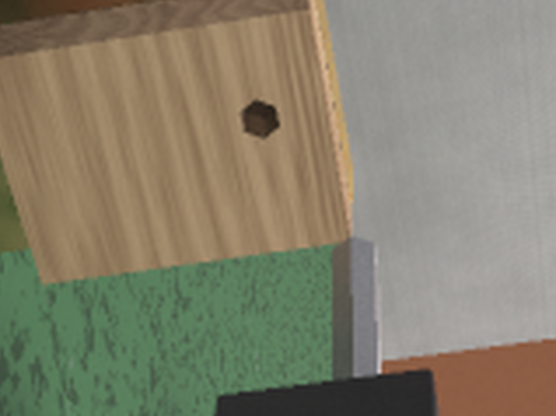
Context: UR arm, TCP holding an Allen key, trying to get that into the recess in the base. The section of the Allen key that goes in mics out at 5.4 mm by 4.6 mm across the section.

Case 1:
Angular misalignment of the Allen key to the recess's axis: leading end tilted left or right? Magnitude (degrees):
0 degrees

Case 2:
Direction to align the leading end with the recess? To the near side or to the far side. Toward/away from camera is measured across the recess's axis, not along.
far side

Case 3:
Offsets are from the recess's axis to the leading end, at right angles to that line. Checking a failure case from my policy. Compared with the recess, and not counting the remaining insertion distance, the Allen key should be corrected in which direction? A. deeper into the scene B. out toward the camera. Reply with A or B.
A
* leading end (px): [355, 254]
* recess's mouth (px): [259, 119]
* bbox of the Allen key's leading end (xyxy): [333, 234, 377, 274]
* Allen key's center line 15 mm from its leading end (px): [356, 327]
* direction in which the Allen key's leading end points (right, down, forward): [-0.01, -0.63, 0.78]
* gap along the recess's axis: 41.5 mm
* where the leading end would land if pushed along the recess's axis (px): [355, 100]
